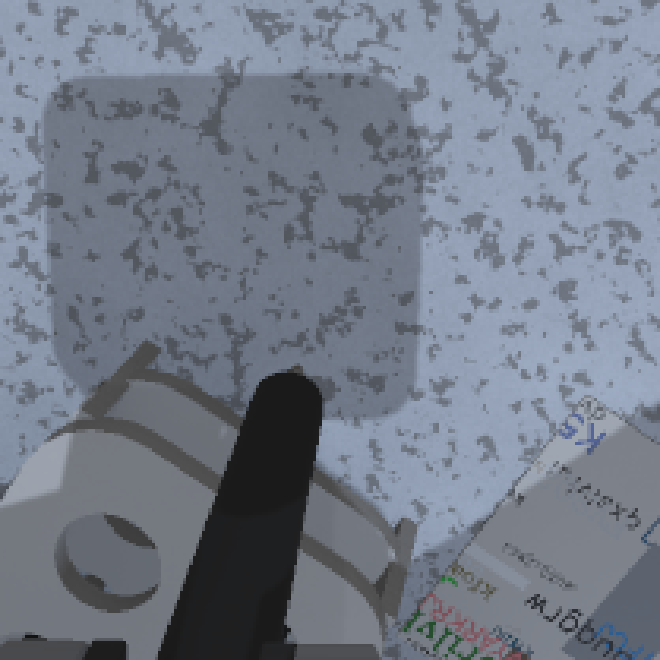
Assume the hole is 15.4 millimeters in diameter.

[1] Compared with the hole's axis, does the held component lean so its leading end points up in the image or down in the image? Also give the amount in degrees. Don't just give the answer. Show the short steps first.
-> Leading end at (298, 368)
50 mm back along its center line: (262, 499)
If it were straight, that would be at (209, 526)
The difference has a component of 27.2 px up in the image
At about 9.58 px/mm, that's 27.2 / 9.58 = 2.8 mm
Its tail end leans asin(2.8 / 50) = 3° that way, so its leading end points down in the image
=> down, 3°

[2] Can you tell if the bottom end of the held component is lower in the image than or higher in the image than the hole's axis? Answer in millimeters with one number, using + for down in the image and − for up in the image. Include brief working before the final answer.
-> Leading end at (298, 368), hole at (107, 563)
Gap along the axis ≈ 1.8 mm
Pushed straight in, it lands at (300, 363)
Its miss has a component of 207.6 px up in the image
Scale that way ≈ 6.9 px/mm
Offset = 207.6 / 6.9 = 30.1 mm
=> -30.1

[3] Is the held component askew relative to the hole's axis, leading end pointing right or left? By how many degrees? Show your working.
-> Leading end at (298, 368)
50 mm back along its center line: (262, 499)
If it were straight, that would be at (209, 526)
The difference has a component of 54.1 px right
At about 10.27 px/mm, that's 54.1 / 10.27 = 5.3 mm
Its tail end leans asin(5.3 / 50) = 6° that way, so its leading end points left
=> left, 6°

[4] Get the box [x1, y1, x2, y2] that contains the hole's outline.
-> [54, 513, 161, 612]

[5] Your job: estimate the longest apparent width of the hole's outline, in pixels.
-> 111 px

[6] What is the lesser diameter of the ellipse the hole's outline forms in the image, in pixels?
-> 94 px

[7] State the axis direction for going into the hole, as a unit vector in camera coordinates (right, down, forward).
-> [0.10, -0.43, 0.90]

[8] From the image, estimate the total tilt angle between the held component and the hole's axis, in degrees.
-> 7°
